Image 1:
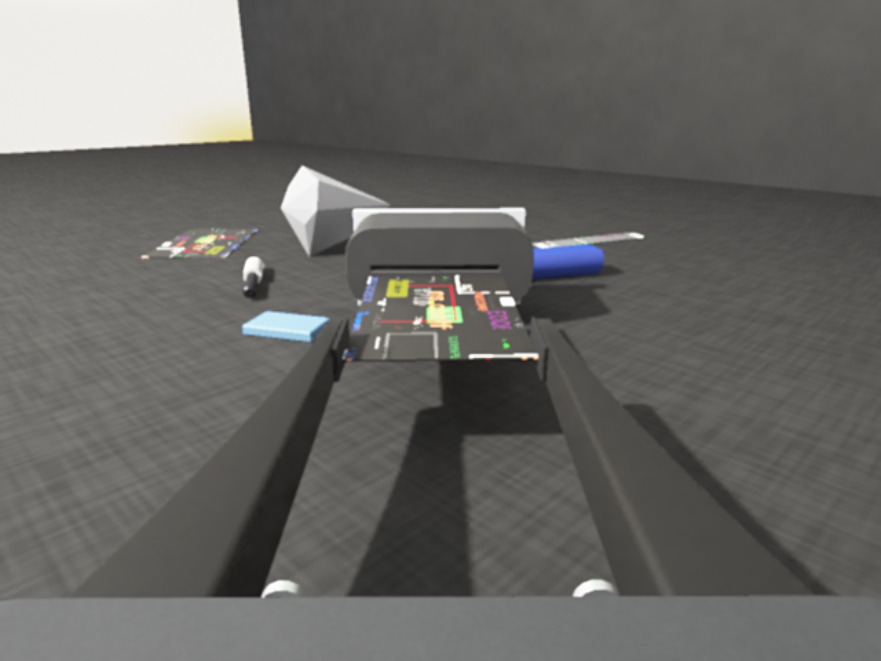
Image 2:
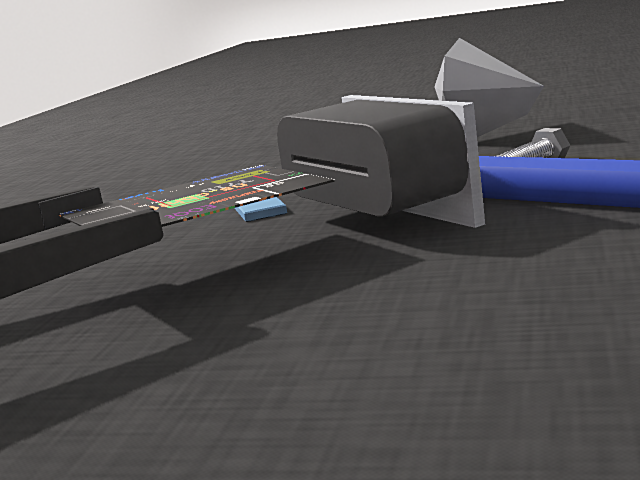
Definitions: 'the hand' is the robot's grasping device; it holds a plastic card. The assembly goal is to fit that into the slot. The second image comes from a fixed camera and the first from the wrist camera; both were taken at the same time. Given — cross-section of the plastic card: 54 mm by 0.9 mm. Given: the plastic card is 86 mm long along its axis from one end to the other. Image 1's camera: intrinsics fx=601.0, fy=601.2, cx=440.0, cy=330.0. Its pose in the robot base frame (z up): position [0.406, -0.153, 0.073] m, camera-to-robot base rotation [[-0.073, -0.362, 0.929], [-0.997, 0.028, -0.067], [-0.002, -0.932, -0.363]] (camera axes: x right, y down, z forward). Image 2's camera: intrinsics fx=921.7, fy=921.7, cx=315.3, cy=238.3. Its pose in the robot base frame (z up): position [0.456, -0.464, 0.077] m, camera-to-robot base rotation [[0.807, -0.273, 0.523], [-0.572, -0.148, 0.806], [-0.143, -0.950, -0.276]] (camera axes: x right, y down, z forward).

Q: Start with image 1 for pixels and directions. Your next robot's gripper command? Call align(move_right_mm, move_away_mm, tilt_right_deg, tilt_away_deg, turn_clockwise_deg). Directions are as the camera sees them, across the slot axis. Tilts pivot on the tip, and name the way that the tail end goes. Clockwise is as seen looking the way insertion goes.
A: align(-0.3, 0.1, -1, 1, 0)
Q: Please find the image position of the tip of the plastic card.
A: (436, 277)
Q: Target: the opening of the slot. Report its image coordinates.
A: (435, 268)
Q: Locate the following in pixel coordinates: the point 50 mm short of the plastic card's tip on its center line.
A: (438, 317)
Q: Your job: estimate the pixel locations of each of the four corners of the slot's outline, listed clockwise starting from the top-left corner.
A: (372, 266), (497, 266), (497, 270), (372, 271)
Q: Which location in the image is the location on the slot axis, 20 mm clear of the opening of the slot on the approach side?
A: (435, 281)
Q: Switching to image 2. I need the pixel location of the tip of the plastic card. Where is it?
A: (296, 172)
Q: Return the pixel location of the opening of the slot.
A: (327, 164)
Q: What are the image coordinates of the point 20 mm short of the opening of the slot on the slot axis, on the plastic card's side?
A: (283, 176)
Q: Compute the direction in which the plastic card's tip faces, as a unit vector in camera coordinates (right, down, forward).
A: [0.84, -0.25, 0.49]
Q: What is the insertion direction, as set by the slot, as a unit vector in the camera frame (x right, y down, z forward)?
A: [0.84, -0.26, 0.47]
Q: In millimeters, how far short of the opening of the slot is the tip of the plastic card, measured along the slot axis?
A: 14 mm
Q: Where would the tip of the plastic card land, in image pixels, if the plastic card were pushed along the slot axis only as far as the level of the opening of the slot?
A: (327, 164)
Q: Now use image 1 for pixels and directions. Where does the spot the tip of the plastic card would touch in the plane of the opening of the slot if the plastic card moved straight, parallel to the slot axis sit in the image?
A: (435, 268)
